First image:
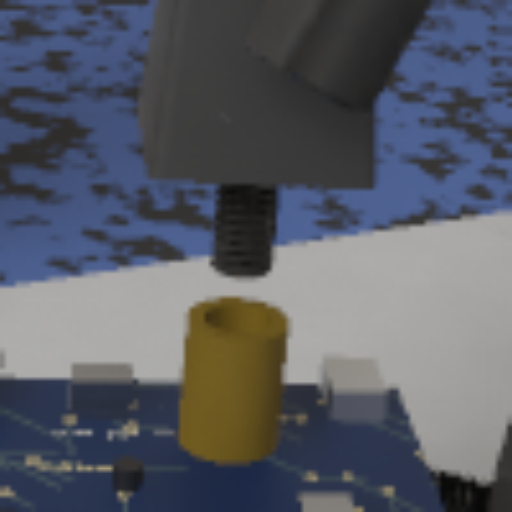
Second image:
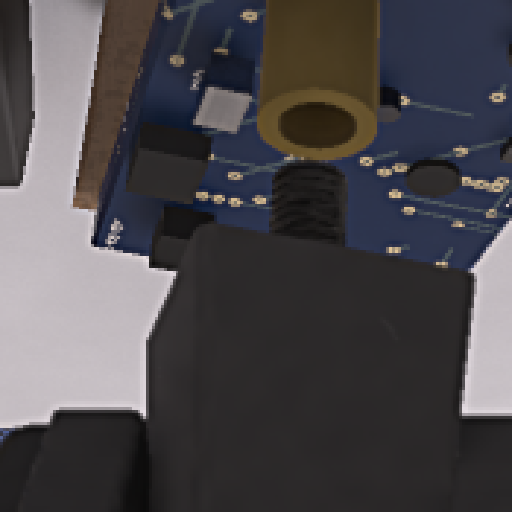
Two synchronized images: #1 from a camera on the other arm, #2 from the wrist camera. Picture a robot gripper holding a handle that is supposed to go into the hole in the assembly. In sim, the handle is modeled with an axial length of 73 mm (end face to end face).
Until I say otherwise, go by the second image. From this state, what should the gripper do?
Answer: It's lined up and straight, so slide it straight in.
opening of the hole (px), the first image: [238, 318]
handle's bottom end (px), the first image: [241, 267]
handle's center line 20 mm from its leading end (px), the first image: [254, 114]
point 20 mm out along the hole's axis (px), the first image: [251, 168]
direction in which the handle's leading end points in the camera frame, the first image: [-0.10, 0.94, 0.33]
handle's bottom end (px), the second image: [310, 179]
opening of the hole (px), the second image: [317, 126]
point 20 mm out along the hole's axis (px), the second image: [309, 289]
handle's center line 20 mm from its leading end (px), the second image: [301, 351]
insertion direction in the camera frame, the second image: [0.03, -0.84, 0.55]
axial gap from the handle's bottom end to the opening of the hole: 6.8 mm
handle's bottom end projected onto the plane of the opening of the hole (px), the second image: [313, 126]
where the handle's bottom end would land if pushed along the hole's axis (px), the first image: [236, 317]
